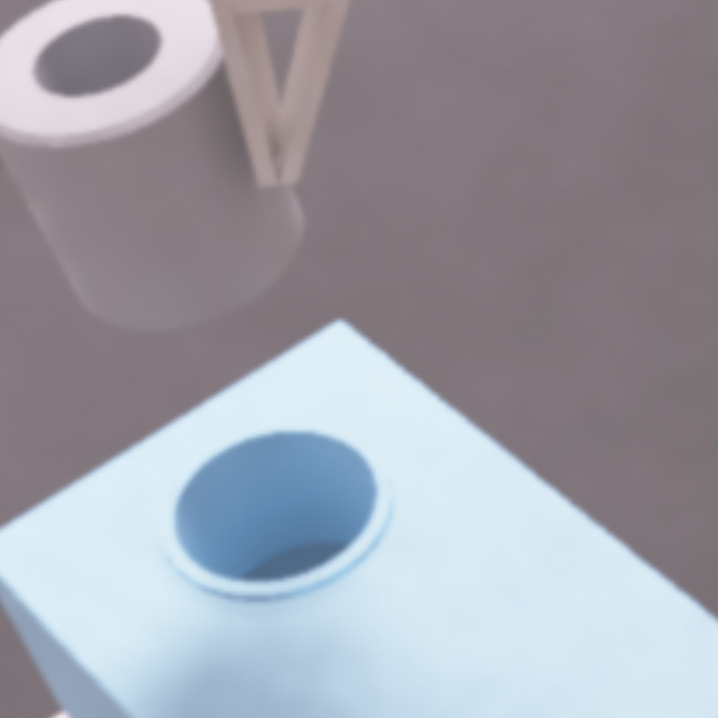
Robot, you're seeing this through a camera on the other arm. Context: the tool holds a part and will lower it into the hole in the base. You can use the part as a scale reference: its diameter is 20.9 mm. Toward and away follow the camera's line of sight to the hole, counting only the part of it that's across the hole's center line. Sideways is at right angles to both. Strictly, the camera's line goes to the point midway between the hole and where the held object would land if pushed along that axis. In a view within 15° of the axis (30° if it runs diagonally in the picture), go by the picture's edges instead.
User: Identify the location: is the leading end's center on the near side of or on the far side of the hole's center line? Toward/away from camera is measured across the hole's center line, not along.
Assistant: Near side
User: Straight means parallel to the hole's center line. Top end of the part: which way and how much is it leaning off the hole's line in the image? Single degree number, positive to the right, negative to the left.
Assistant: -5°
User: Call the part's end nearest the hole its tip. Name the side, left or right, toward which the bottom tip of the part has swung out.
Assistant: right
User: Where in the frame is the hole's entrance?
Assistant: [275, 503]
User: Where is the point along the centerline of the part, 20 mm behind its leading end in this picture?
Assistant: [99, 59]
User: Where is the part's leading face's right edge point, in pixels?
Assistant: [299, 206]
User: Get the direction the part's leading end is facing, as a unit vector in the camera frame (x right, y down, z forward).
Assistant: [0.13, 0.59, 0.79]
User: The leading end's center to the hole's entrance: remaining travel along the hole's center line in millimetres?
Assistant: 40 mm
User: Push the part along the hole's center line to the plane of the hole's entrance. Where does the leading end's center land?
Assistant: [289, 538]
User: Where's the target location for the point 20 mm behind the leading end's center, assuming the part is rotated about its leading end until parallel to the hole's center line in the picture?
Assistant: [121, 54]
